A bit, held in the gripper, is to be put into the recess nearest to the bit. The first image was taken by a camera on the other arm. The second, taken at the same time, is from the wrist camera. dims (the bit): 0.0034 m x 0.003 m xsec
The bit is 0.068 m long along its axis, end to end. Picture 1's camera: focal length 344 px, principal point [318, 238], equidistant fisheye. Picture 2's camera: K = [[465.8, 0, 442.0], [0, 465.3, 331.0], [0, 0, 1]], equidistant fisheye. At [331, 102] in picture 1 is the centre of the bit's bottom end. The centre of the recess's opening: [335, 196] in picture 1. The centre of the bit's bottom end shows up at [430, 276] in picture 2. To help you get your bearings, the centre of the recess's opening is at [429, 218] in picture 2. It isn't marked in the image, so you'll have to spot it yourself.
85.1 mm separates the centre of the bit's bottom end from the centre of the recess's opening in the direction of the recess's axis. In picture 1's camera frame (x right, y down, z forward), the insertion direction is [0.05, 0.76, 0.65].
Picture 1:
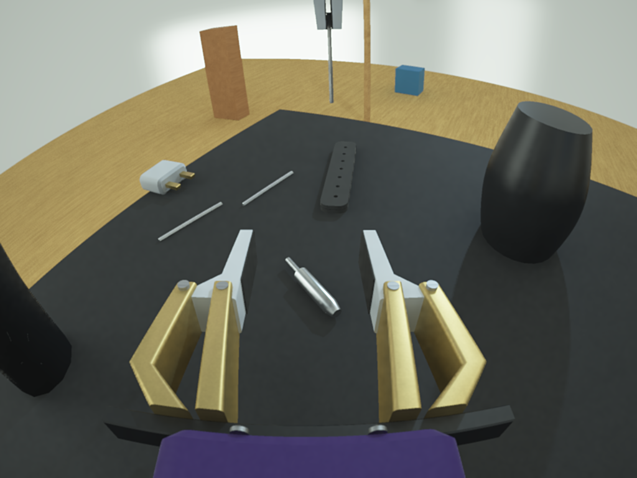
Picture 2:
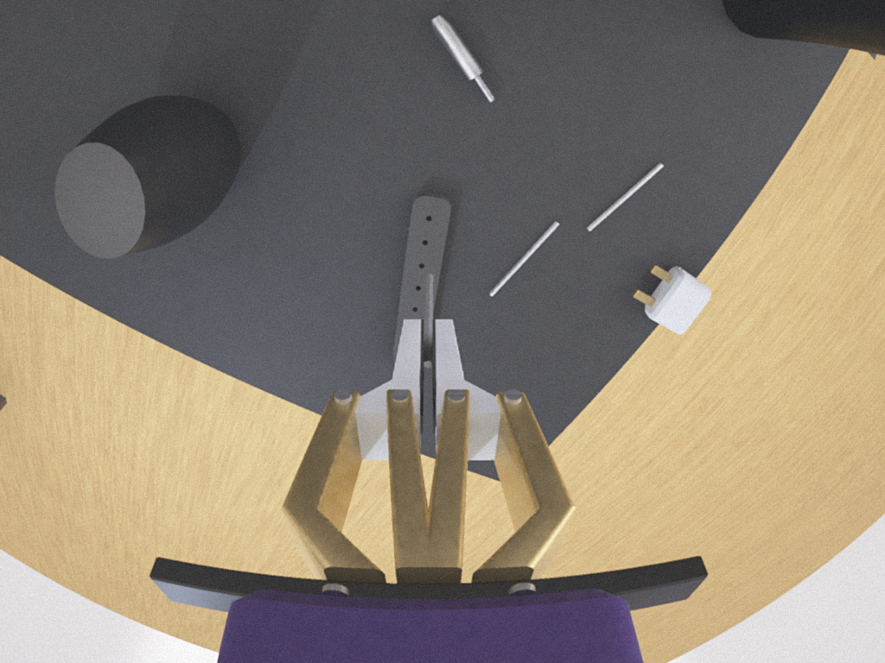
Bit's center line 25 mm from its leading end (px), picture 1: [330, 70]
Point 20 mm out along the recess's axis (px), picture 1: [335, 176]
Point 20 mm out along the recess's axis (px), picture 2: [428, 229]
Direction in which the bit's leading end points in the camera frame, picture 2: [-0.01, -0.53, 0.85]
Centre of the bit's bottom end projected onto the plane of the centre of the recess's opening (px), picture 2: [430, 217]
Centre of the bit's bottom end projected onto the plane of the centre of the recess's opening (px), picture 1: [334, 196]

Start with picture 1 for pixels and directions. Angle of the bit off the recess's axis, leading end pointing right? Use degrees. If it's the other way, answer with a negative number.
-1

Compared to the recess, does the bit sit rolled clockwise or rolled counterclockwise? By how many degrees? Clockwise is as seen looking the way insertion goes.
Can't tell exactly from this view: probably between 2° counterclockwise and 47° counterclockwise. A closer look or another angle would help.
